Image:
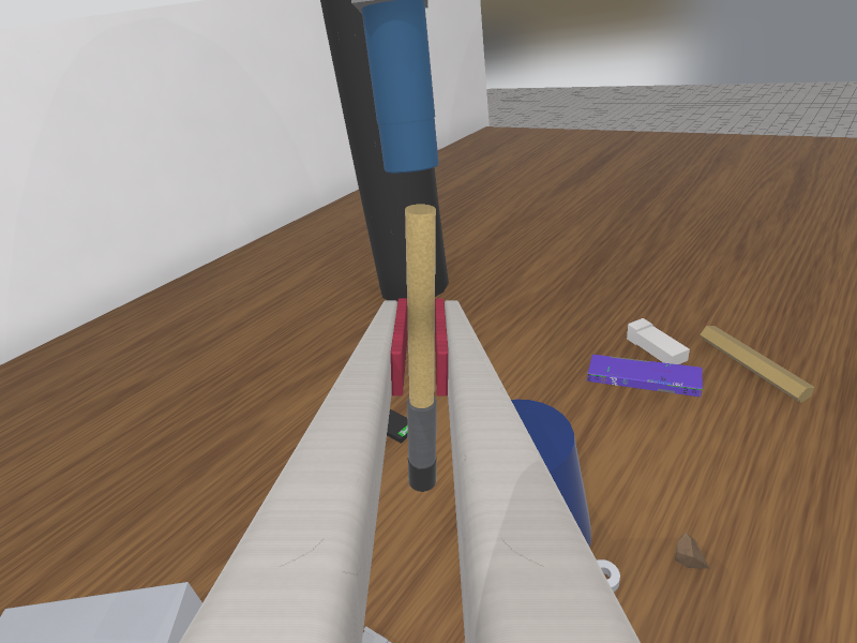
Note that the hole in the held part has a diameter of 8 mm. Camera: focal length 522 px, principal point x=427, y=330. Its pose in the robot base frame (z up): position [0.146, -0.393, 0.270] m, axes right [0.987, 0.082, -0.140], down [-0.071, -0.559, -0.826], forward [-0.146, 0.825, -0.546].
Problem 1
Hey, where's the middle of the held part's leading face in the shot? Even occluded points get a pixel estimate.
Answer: x=411, y=168
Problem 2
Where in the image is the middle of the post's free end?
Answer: x=420, y=209
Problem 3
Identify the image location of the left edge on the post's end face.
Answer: x=405, y=209
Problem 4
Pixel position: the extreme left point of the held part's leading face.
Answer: x=384, y=171
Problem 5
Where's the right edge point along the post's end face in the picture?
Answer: x=435, y=209
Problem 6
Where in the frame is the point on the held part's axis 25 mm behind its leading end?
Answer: x=397, y=43
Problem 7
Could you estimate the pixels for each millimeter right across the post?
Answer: 4.1
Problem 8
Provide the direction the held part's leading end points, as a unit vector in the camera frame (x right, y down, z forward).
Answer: [0.11, 0.90, 0.42]
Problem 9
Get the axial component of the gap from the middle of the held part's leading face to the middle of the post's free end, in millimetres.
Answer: 10 mm
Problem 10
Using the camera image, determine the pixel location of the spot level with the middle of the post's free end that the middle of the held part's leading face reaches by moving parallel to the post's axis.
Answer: x=412, y=212
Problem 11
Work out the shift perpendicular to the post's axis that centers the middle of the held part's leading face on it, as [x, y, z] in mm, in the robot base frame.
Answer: [1.6, 2.4, -0.3]
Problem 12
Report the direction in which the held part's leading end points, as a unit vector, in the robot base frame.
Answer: [-0.02, -0.15, -0.99]
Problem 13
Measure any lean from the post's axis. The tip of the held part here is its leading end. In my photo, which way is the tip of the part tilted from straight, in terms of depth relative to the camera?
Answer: Toward the camera
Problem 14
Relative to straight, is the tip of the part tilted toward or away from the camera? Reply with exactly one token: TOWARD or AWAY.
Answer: TOWARD
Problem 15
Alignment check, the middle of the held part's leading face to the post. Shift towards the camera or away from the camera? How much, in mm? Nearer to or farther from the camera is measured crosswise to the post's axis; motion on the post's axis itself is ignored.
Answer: away, 2 mm
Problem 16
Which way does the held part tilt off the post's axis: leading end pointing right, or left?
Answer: right
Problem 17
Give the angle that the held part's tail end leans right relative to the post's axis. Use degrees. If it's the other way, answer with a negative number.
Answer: -6.0
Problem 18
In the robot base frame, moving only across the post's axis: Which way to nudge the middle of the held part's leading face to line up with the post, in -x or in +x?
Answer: +x
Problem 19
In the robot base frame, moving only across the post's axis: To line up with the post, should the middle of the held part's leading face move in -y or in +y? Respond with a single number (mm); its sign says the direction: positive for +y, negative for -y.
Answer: 2
